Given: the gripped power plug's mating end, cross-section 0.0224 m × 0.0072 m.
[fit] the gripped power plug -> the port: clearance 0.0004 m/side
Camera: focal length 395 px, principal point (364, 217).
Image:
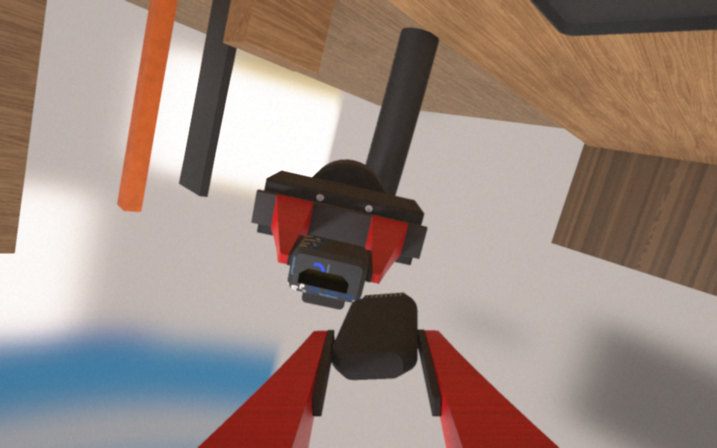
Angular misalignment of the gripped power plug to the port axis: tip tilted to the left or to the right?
right
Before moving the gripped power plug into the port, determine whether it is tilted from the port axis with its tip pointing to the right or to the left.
right
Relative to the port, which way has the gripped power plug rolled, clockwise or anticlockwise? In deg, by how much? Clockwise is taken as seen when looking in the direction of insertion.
anticlockwise, 20 degrees
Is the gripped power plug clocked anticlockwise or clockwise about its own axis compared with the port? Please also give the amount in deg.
anticlockwise, 20 degrees
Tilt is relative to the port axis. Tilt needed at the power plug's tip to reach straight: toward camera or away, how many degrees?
Toward, 2°
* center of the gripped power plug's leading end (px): (385, 301)
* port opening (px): (323, 280)
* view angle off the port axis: 23 degrees
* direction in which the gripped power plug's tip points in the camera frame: [0.13, -0.16, 0.98]
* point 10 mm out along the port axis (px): (320, 289)
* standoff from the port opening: 18.7 mm
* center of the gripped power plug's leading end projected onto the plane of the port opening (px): (384, 284)
